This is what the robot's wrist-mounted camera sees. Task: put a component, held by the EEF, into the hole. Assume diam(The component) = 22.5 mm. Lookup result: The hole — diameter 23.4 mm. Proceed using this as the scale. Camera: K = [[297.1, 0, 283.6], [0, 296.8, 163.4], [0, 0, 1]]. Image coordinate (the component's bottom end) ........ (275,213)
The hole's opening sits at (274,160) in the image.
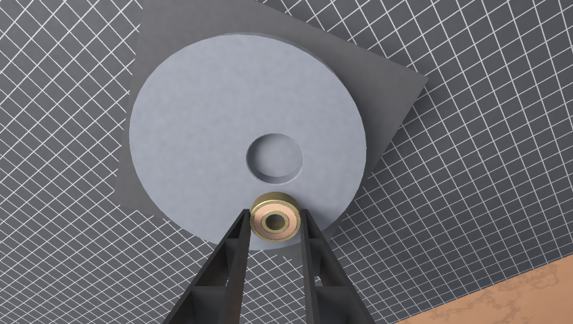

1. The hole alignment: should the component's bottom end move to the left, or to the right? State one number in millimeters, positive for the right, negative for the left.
-2.6

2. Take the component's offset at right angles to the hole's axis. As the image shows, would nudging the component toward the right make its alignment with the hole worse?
Yes

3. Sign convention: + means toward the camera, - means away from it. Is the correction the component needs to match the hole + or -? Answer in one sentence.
The correction is +.

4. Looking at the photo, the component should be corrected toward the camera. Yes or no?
Yes
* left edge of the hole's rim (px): (247,157)
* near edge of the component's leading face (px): (277,191)
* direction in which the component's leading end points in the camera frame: [0.00, -0.43, 0.90]
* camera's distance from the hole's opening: 12.4 cm
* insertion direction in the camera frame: [0.03, -0.46, 0.89]
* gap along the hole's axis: 2.1 mm
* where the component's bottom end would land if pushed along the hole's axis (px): (275,210)
